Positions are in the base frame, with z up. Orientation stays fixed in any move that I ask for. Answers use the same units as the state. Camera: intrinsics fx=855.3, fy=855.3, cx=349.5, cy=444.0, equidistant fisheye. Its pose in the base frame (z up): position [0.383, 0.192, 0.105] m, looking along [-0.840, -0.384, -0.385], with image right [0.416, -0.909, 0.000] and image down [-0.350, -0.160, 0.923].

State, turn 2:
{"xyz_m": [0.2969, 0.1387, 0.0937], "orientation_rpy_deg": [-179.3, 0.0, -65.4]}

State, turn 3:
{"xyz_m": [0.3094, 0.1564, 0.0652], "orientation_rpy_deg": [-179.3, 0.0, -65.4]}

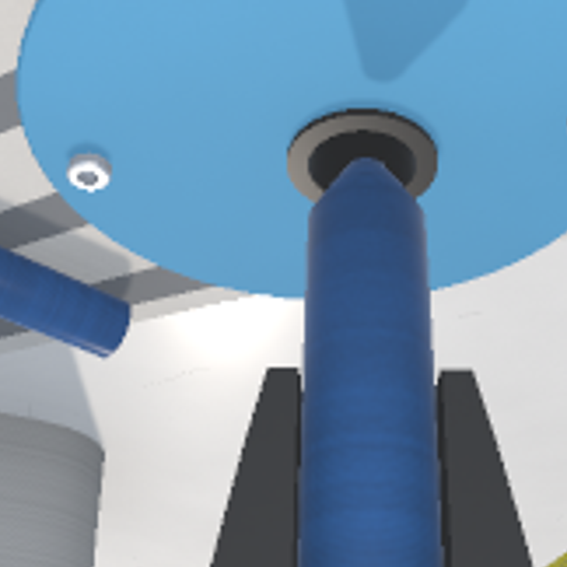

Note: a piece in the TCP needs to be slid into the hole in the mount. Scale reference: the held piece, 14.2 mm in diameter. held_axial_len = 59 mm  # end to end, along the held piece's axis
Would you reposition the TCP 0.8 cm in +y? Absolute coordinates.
[0.3094, 0.1644, 0.0652]
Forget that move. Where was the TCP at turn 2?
[0.2969, 0.1387, 0.0937]
